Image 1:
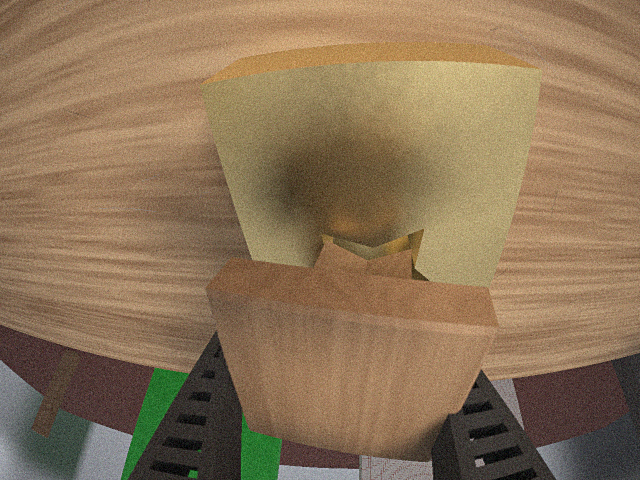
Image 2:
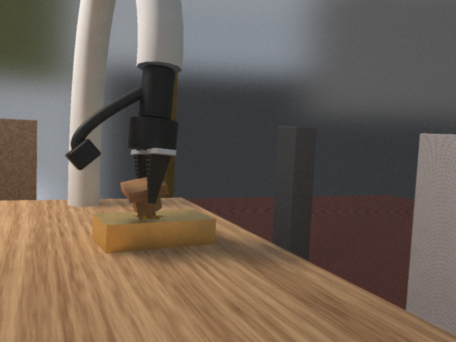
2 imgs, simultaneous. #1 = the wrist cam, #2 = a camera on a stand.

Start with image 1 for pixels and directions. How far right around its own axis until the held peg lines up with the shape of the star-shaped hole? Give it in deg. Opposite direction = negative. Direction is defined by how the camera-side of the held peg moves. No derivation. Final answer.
-4
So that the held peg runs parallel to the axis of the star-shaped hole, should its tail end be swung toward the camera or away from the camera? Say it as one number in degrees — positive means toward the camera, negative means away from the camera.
-13
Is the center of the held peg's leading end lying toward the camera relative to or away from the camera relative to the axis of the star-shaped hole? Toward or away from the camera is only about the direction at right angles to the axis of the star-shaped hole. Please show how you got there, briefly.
Image 1: leading end at [365, 289], star-shaped hole at [373, 279]
Image 2: leading end at [147, 212], star-shaped hole at [149, 216]
Let g be the gap along the axis, d the offset away from image 1's camera, and s the offset to the right in image 1
s ≈ -2.4 mm
In image 1 it looks 2.6 mm out along the axis: 0.74 g + 0.67 d + 0.01 s = 2.6
In image 2 it looks -2.0 mm across the axis (right is positive): 0.94 d - 0.35 s = -2.0
Solving: g = 6.3 mm, d = -3.0 mm
Final answer: toward
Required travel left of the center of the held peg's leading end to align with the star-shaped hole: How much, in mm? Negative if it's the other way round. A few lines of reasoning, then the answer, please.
Leading end at [365, 289], star-shaped hole at [373, 279]
Gap along the axis ≈ 6.3 mm
Pushed straight in, it lands at [364, 273]
Its miss has a component of 8.0 px left
Scale that way ≈ 3.32 px/mm
Offset = 8.0 / 3.32 = 2.4 mm
Final answer: -2.4
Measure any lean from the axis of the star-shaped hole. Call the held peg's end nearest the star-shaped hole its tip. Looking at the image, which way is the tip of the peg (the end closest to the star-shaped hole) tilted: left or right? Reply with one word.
right
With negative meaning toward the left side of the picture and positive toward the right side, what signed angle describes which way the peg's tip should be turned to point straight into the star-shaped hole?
-9°
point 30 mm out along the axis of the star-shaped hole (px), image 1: [378, 368]
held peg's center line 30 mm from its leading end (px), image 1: [347, 370]
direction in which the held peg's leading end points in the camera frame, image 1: [0.24, -0.47, 0.85]
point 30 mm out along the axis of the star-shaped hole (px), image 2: [150, 193]
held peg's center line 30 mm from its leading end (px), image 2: [144, 190]
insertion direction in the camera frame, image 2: [-0.04, 1.00, 0.09]
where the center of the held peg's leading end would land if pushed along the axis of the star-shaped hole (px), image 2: [147, 217]
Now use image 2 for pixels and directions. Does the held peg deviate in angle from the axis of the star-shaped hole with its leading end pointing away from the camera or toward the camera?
away
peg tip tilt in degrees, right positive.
9
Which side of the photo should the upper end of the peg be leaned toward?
The right.
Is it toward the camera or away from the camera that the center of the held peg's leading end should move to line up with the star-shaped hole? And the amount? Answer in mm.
away, 3.3 mm
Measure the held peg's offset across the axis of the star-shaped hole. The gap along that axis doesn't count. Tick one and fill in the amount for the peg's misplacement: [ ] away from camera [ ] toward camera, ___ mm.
Toward camera, 3.3 mm
